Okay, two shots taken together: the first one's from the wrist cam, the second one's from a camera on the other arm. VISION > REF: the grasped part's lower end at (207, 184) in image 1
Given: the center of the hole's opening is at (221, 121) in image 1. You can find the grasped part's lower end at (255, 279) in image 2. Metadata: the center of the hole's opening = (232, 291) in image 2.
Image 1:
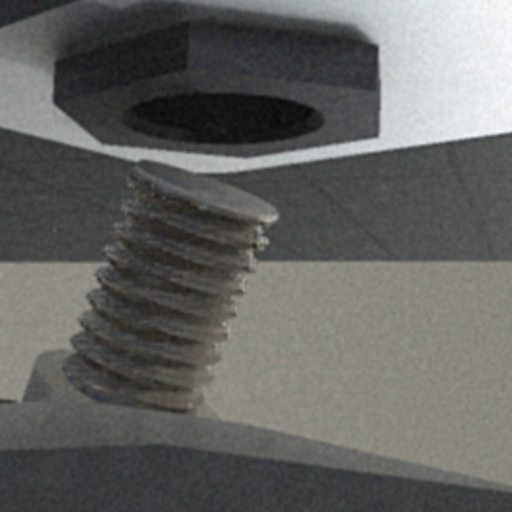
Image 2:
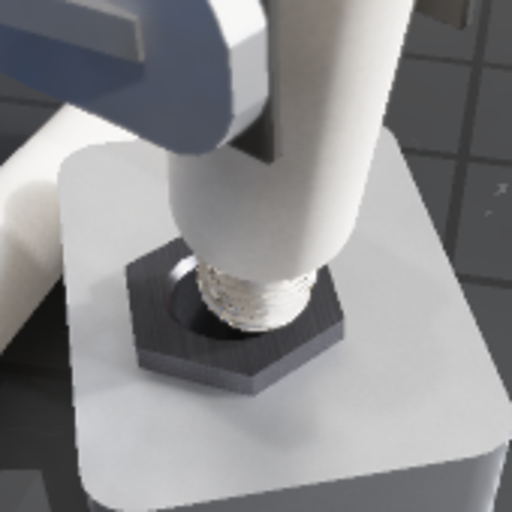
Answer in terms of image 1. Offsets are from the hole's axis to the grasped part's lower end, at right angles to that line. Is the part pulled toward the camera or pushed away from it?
pushed

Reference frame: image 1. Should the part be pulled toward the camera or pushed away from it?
pulled

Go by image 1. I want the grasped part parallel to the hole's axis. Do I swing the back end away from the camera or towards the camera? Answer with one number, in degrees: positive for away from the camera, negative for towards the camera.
-17.0

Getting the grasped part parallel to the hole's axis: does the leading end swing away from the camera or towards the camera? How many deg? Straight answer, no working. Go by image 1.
Away, 17.0°

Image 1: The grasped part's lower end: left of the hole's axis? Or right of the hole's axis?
Left

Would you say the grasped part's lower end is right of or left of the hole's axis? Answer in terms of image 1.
Left

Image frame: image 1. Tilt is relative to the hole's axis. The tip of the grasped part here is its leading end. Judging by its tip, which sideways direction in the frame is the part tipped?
Right

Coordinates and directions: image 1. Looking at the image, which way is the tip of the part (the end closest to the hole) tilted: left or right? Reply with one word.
right
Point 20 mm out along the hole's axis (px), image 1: (211, 327)
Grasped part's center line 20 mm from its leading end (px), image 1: (140, 361)
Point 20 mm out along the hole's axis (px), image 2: (223, 173)
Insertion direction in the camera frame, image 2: [-0.04, 0.63, 0.77]
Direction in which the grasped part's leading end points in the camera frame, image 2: [-0.14, 0.26, 0.96]
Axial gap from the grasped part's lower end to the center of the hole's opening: 5.2 mm
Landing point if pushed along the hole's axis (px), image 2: (257, 307)
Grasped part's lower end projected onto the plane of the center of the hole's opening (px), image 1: (209, 132)
